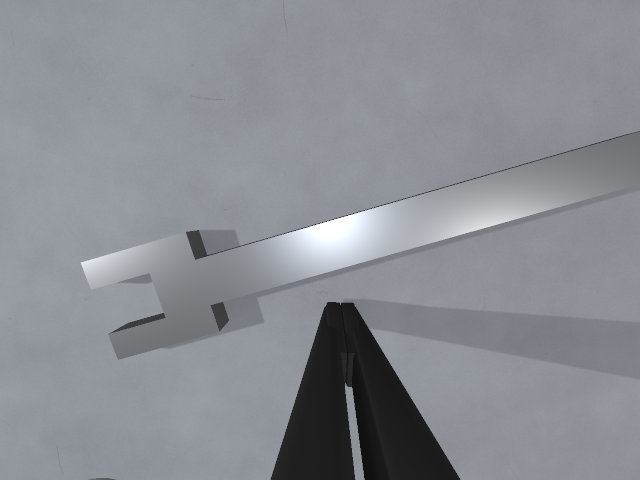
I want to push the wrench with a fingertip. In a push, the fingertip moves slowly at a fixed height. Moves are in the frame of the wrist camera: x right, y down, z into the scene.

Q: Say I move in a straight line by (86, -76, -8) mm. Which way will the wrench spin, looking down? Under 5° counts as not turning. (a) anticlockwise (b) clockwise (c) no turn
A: a
